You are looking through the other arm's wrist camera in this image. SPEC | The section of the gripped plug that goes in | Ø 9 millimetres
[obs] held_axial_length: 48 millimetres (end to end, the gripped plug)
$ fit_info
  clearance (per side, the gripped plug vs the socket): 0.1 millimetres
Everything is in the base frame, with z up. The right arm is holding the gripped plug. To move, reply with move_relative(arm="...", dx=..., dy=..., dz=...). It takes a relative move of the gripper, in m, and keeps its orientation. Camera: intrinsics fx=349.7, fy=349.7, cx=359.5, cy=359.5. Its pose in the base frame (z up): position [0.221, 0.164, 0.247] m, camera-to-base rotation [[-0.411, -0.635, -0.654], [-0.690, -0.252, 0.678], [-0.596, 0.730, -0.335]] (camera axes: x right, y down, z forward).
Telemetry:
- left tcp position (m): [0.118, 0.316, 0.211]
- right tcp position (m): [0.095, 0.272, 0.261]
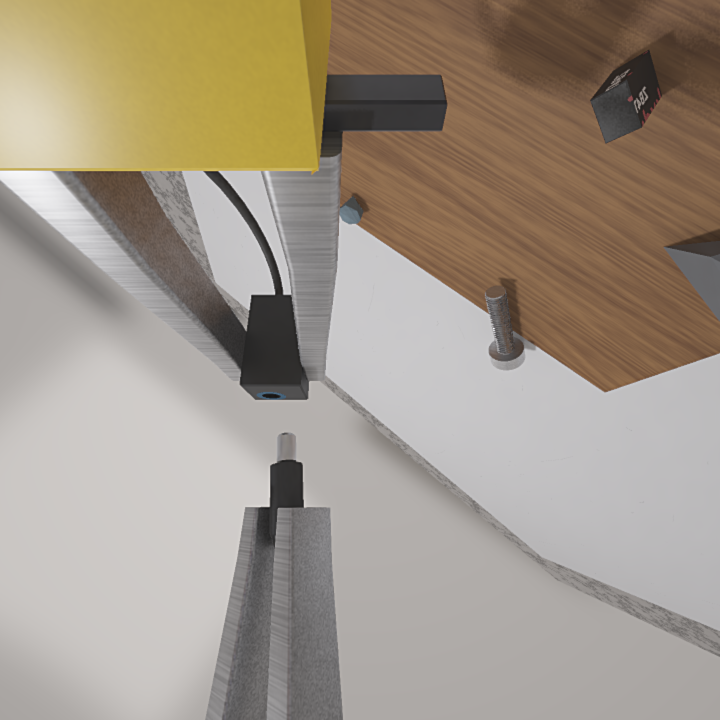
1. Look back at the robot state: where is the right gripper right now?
[0.095, 0.272, 0.261]
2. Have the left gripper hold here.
move_relative(arm="left", dx=0.000, dy=0.000, dz=0.000)
